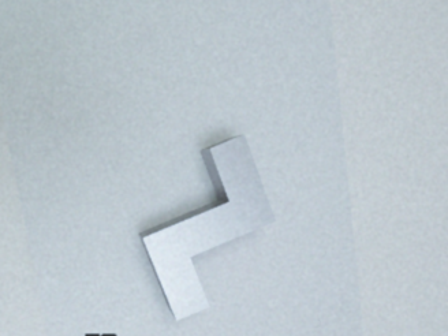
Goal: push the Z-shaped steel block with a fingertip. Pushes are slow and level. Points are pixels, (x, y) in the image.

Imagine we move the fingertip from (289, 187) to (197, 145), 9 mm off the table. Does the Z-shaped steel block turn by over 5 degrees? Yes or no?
Yes
